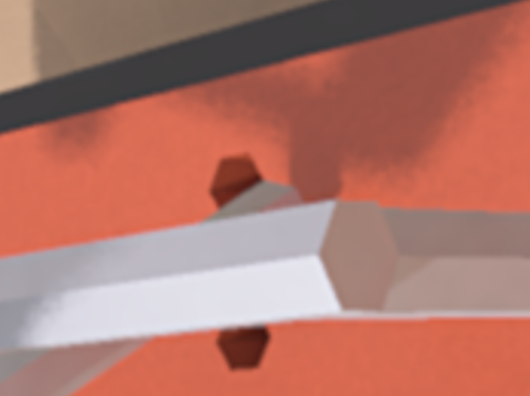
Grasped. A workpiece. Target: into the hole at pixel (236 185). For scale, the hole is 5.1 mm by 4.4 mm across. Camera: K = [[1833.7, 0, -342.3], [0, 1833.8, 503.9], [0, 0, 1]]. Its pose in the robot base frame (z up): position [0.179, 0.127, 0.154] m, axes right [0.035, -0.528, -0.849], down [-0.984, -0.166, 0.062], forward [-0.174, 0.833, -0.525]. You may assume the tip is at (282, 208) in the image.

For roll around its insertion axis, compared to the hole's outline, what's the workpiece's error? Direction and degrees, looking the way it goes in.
Clockwise 22°
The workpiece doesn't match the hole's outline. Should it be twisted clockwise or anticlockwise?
anticlockwise
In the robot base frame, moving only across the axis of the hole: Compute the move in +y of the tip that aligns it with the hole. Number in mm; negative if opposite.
7
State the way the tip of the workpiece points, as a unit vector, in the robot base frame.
[0.42, 0.06, -0.91]
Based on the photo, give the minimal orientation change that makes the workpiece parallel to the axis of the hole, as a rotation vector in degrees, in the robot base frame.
[-3, 25, 0]
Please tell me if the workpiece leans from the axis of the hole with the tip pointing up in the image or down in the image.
up
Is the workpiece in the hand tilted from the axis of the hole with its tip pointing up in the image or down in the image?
up
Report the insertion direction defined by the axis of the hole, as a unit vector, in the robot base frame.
[0.00, 0.00, -1.00]
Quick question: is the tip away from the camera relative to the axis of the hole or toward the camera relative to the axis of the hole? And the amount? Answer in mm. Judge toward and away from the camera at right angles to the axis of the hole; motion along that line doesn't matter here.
7 mm toward
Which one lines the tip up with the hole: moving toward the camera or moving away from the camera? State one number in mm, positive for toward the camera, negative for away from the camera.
-7
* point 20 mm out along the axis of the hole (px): (30, 177)
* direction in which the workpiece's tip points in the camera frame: [0.76, -0.47, 0.45]
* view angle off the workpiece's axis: 43°
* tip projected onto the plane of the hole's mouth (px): (316, 210)
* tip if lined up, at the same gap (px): (202, 184)
